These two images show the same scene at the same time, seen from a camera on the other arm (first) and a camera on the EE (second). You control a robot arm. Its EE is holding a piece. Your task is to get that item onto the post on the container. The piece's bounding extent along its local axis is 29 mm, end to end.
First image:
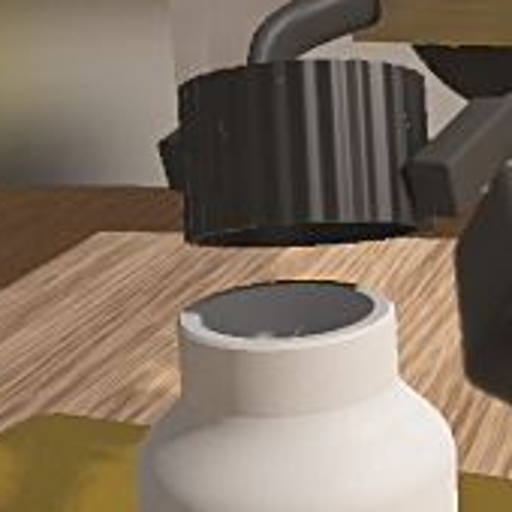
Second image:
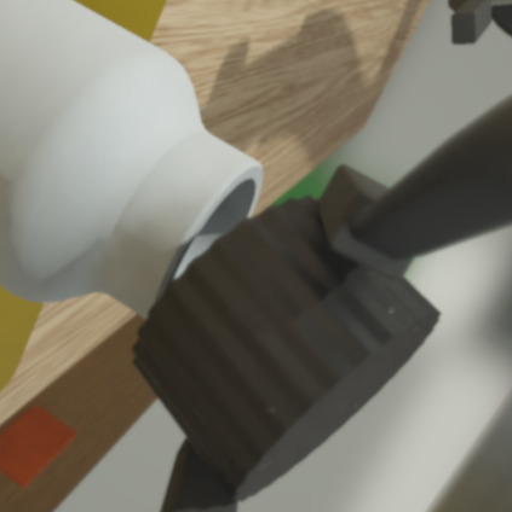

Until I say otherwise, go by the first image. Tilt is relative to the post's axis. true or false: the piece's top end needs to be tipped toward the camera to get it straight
true

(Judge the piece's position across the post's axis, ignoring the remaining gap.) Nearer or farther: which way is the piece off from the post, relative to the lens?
Farther

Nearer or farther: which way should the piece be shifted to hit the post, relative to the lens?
Nearer

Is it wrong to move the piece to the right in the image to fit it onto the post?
Yes

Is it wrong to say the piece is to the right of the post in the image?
No
